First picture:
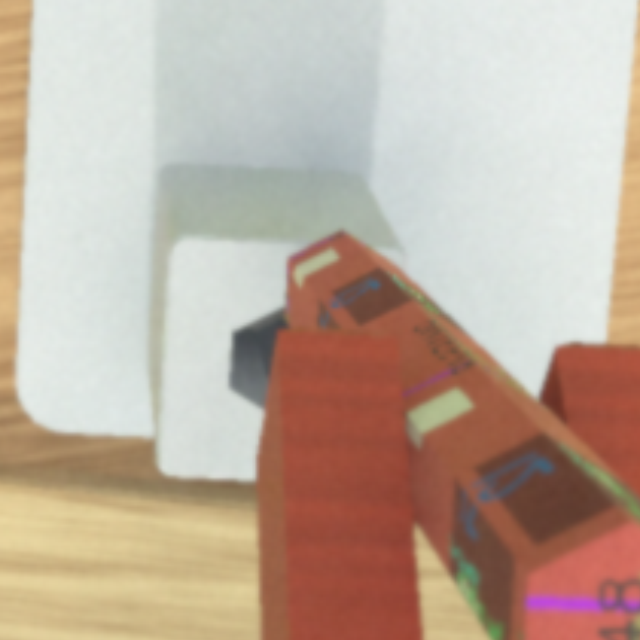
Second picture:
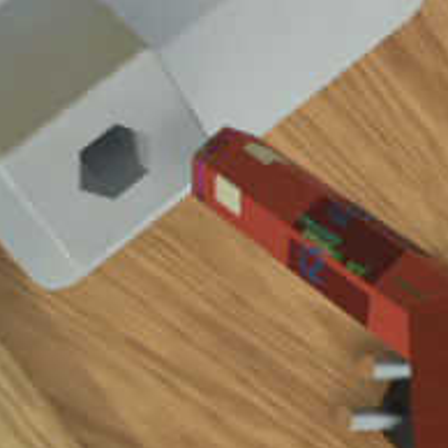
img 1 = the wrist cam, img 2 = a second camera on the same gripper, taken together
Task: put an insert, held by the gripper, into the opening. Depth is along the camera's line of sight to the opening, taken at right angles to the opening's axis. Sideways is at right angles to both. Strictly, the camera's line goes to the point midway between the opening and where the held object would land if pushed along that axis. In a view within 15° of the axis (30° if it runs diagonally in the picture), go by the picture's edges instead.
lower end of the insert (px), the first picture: (338, 289)
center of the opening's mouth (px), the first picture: (281, 362)
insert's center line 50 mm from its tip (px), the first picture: (457, 433)
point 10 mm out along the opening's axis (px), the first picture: (292, 400)
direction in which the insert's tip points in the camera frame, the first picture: [0.00, -0.05, 1.00]
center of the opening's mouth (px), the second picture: (114, 162)
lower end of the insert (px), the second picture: (223, 164)
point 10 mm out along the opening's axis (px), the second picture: (149, 201)
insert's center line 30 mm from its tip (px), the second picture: (383, 279)
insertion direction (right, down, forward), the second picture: [-0.50, -0.44, 0.75]
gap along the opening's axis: 9.0 mm
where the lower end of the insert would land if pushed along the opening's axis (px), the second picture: (189, 131)
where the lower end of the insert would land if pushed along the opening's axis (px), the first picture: (326, 260)
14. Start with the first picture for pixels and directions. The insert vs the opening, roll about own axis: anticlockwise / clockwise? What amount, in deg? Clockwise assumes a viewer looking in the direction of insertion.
0.0°
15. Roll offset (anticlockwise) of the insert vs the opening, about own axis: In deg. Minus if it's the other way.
0.0
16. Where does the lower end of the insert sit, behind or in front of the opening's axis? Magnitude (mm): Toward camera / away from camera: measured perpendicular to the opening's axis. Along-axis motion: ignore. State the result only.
in front, 8.2 mm
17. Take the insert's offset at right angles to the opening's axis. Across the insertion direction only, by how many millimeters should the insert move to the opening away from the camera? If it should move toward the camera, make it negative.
+8.2 mm
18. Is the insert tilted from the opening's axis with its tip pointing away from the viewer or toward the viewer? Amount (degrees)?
away, 5.9°
